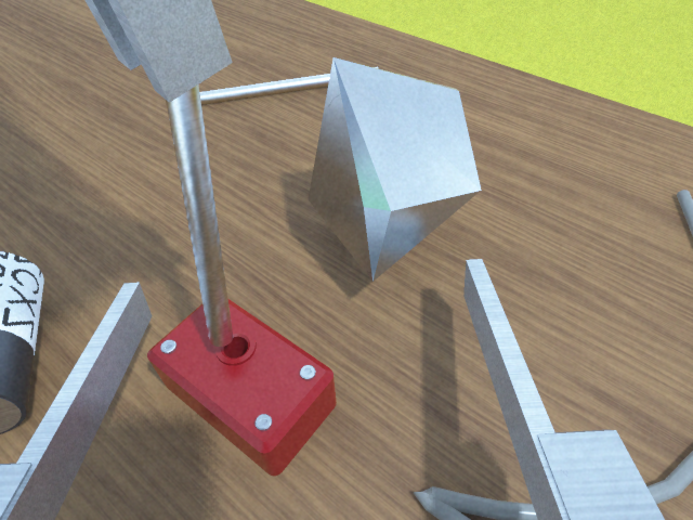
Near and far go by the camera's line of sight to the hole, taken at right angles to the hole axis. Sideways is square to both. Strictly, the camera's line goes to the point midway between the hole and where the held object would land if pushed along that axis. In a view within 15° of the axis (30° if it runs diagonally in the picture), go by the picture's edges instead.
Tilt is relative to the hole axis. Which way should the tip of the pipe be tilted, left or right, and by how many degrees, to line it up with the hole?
Right, 9 degrees

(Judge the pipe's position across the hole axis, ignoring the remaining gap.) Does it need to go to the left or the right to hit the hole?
right

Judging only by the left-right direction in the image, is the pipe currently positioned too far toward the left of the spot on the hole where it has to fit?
Yes

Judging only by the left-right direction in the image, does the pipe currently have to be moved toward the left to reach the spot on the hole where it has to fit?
No

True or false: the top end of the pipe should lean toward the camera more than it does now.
True

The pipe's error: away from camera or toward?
Toward the camera.

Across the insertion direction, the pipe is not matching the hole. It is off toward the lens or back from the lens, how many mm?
Toward the lens, 1 mm.

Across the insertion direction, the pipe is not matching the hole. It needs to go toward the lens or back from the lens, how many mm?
Back from the lens, 1 mm.
